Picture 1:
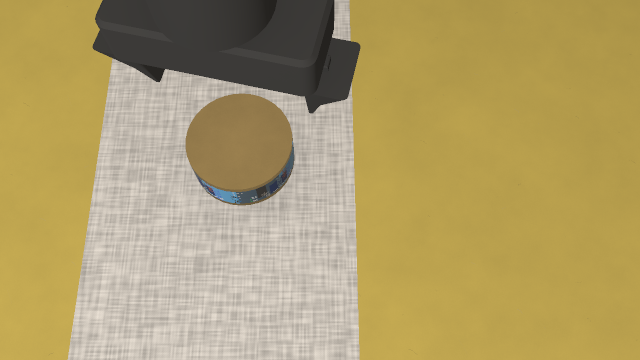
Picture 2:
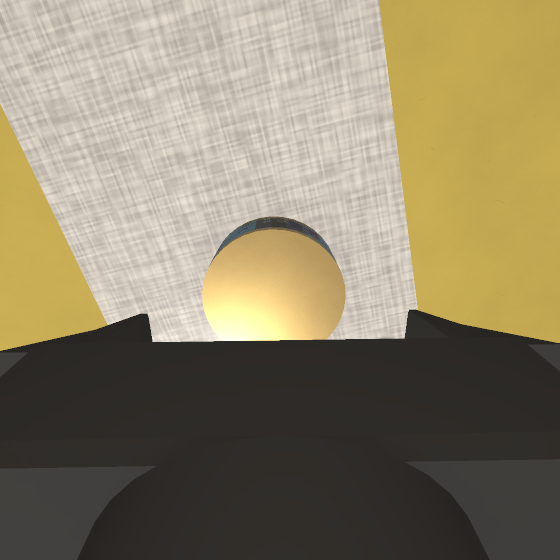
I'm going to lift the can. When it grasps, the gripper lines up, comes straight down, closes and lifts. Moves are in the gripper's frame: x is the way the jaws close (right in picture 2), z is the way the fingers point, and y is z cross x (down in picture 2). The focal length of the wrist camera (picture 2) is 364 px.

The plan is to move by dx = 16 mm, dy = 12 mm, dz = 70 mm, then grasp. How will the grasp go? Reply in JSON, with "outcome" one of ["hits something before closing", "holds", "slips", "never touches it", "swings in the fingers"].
{"outcome": "hits something before closing"}
